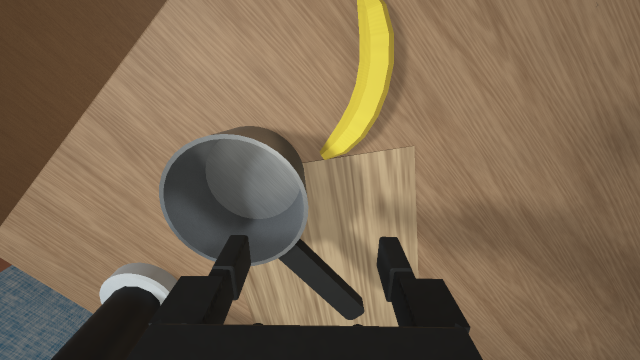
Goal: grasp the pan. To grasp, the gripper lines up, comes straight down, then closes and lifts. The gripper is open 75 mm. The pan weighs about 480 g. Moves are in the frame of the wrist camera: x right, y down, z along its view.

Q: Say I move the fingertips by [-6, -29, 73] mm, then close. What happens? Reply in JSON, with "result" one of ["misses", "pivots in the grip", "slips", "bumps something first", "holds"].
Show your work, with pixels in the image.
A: Open fingertips: [265, 194] and [352, 195]
Their height above the table: 49 mm
Way in: clear.
The fingers overlap it by 19 mm from their tips.
Width at the pads: 5 mm
Once gripped, the pads press on it about 10° from head-on.
Weight: about 480 g
Center of mass: [252, 192], 53 mm horizontally from the middle of where it's gripped
The pads can hold that.
Answer: {"result": "holds"}

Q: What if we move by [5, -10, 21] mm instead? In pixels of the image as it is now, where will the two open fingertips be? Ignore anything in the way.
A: [265, 226] and [378, 228]

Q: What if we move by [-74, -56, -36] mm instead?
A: [65, 147] and [231, 148]
